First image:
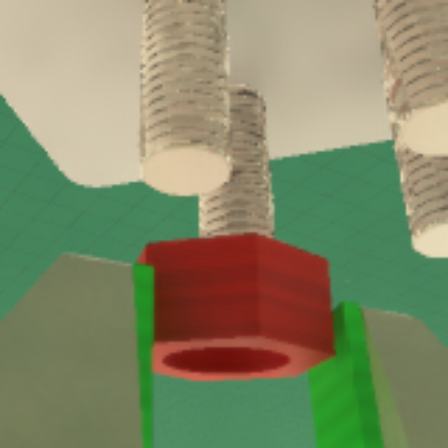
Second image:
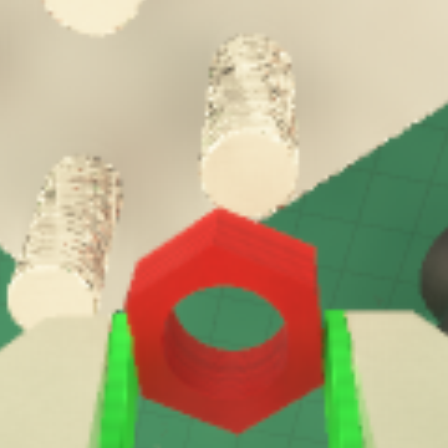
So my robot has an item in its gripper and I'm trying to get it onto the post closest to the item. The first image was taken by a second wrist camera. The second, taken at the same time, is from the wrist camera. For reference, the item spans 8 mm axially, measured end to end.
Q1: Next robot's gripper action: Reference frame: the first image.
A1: Swing the item's rear end 8 degrees toward the viewer, pivoting on its leading end. Shift the item 4 mm to the left and 5 mm away from the viewer. Then guide it straight on.
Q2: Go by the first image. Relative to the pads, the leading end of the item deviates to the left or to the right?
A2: left
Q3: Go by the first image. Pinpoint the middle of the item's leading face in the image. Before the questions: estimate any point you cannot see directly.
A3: [224, 266]
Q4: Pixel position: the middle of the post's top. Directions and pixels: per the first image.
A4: [185, 173]
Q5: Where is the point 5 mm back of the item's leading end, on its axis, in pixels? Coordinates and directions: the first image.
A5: [225, 321]
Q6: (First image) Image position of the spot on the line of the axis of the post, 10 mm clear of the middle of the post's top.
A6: [186, 260]
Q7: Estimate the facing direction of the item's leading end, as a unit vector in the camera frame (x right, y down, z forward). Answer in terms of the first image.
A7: [0.01, -0.90, 0.43]
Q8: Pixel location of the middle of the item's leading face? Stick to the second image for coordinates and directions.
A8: [231, 298]
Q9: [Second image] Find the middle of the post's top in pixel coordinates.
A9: [249, 176]
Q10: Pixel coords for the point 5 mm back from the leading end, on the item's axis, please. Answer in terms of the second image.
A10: [227, 324]
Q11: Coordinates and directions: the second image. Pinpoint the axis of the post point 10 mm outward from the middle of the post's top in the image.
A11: [248, 227]
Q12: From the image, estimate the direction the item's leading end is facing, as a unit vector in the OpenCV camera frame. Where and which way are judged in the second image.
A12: [0.07, -0.45, 0.89]
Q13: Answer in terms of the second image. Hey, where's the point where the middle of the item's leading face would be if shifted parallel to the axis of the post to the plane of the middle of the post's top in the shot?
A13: [234, 226]
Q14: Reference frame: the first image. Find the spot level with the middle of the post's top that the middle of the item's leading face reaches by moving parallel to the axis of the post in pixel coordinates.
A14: [219, 146]
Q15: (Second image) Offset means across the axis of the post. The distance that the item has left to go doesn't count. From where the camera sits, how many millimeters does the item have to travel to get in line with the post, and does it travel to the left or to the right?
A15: 1 mm, to the right
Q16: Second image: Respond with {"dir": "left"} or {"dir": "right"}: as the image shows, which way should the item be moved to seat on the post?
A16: {"dir": "right"}
